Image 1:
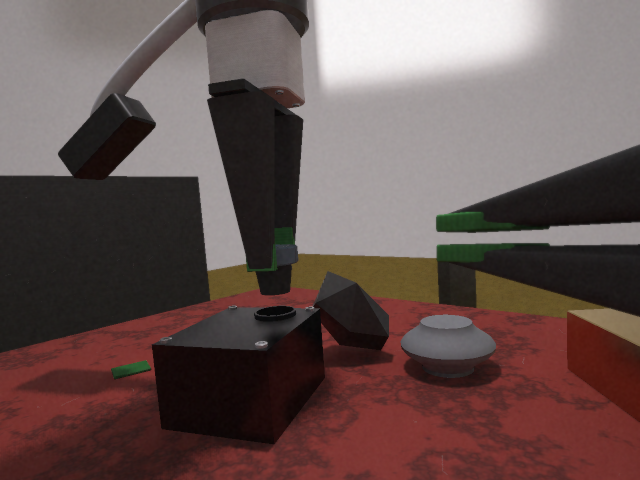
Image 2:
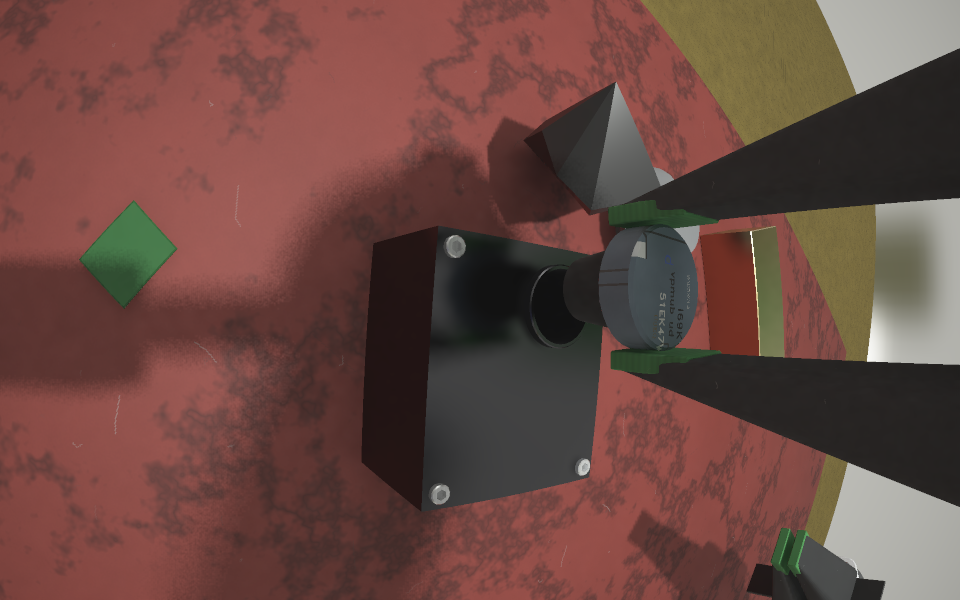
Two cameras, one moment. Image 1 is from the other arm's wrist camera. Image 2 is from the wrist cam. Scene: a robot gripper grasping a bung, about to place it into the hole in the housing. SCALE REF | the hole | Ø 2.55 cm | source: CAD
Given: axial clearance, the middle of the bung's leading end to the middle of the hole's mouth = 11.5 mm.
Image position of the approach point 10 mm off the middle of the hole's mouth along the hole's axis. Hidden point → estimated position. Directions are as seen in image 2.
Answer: [583, 307]

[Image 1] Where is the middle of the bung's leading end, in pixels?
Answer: [275, 292]

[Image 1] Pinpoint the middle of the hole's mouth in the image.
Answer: [275, 310]

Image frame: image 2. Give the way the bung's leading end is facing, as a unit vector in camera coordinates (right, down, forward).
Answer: [-0.56, 0.01, 0.83]

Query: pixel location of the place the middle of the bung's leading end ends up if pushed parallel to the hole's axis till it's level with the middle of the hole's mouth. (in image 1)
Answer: [276, 308]

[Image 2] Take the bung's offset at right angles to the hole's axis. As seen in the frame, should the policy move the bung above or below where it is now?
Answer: Below

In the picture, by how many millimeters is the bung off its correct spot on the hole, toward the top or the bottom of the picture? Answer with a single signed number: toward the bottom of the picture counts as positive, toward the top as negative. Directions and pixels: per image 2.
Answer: -5.5 mm

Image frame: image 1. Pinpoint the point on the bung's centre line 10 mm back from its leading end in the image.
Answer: [274, 278]

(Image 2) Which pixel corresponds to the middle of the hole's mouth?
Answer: [562, 306]

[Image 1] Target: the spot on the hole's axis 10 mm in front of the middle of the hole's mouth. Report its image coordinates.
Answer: [273, 296]

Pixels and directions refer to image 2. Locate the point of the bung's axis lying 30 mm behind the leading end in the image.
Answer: [664, 287]

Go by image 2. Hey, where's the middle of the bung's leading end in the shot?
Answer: [585, 289]

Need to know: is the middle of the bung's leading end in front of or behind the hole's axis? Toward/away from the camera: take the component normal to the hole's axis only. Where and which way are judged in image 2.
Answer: in front

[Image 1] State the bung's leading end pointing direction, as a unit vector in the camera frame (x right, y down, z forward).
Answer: [0.07, 0.99, 0.09]

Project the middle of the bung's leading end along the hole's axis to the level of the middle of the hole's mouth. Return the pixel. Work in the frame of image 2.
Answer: [560, 290]
